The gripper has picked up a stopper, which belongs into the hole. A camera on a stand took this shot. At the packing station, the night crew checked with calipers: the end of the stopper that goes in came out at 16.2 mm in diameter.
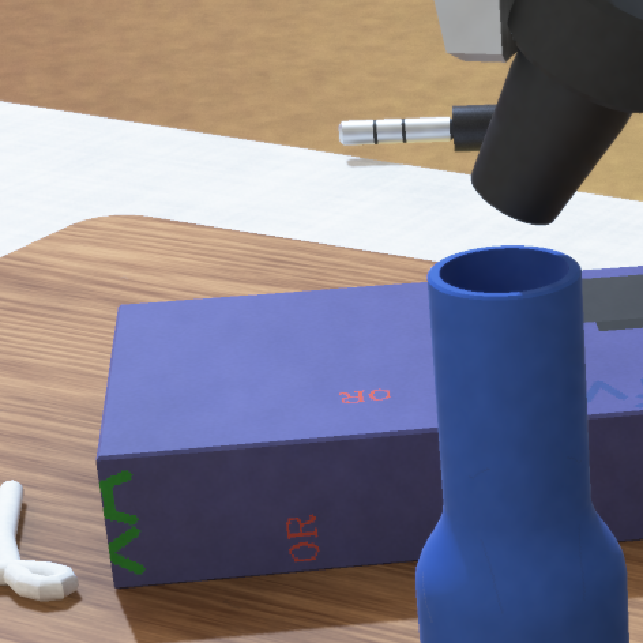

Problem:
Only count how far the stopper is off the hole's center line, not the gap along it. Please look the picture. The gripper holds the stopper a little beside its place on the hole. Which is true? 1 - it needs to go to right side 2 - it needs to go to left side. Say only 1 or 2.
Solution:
2
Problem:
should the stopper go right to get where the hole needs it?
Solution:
no
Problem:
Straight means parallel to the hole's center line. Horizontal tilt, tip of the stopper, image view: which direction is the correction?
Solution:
Right
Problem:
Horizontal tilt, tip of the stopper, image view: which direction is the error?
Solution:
Left
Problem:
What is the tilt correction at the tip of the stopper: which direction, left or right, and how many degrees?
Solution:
Right, 28.3°
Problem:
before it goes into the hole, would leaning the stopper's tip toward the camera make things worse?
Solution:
no
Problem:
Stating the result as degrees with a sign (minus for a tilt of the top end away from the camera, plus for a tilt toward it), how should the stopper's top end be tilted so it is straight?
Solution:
-10.7°
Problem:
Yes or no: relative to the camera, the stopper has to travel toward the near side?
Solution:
Yes
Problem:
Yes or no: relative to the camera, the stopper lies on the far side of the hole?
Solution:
Yes
